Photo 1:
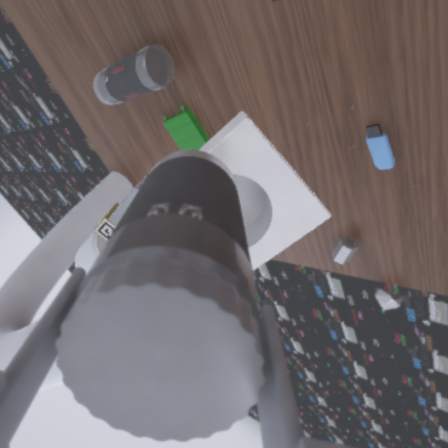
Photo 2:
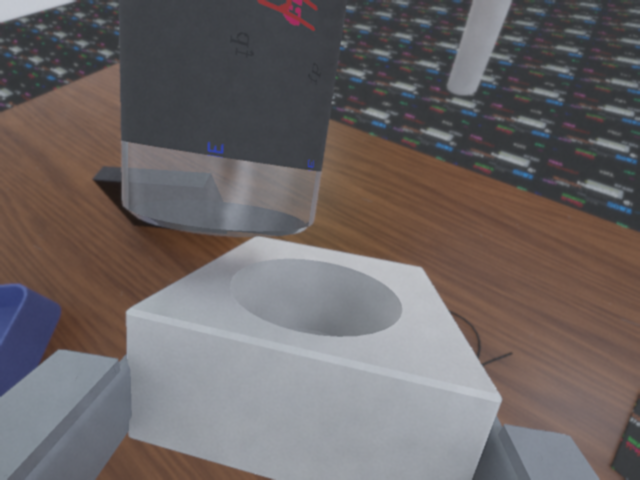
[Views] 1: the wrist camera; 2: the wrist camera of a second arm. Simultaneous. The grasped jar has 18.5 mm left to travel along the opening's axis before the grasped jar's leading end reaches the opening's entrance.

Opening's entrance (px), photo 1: (228, 214)
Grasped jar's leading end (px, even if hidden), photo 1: (190, 194)
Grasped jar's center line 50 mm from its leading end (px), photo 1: (183, 233)
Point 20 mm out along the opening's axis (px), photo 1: (230, 228)
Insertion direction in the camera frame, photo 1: [0.12, -0.40, 0.91]
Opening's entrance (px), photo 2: (317, 287)
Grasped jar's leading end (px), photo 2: (227, 215)
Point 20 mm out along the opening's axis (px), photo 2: (327, 225)
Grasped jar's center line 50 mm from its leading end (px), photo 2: (241, 24)
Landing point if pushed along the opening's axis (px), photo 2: (223, 272)
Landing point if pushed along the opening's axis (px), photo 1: (192, 184)
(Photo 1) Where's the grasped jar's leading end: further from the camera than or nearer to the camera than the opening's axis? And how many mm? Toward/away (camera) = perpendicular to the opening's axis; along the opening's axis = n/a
Nearer, 19.5 mm
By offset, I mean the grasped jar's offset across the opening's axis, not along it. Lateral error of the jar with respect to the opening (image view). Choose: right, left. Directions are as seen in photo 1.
Left
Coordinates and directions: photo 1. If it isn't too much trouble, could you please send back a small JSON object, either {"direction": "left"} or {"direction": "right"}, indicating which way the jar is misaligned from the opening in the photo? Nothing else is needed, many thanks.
{"direction": "left"}
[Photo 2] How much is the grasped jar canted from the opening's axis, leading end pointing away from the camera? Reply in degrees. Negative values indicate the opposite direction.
0
